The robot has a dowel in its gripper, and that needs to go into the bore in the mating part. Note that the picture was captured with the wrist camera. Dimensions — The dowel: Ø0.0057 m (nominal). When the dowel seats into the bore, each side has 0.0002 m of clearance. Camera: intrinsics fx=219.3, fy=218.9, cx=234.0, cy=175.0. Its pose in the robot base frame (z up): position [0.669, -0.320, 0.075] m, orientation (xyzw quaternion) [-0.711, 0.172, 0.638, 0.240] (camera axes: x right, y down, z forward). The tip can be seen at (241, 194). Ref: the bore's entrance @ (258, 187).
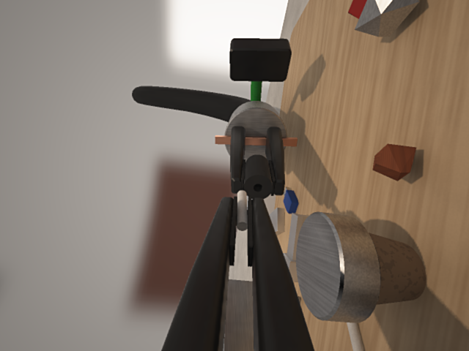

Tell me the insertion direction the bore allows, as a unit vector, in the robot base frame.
[-0.48, 0.87, -0.08]
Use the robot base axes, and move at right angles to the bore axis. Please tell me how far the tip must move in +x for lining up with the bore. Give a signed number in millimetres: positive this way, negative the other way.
1.6
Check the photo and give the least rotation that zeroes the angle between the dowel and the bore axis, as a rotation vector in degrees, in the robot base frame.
[-2, -1, 0]
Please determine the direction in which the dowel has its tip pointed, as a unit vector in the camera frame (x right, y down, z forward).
[0.02, -0.44, 0.90]
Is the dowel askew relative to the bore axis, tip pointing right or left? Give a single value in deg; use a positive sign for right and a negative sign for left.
-3
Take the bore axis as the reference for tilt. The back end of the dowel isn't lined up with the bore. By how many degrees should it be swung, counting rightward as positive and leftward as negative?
-3°
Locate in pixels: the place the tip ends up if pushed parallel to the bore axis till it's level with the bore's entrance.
(242, 187)
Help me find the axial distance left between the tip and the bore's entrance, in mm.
9.0 mm
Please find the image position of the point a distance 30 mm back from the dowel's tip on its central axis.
(242, 225)
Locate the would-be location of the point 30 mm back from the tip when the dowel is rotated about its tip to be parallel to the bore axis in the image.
(239, 225)
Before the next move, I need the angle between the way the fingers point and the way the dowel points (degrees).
2°
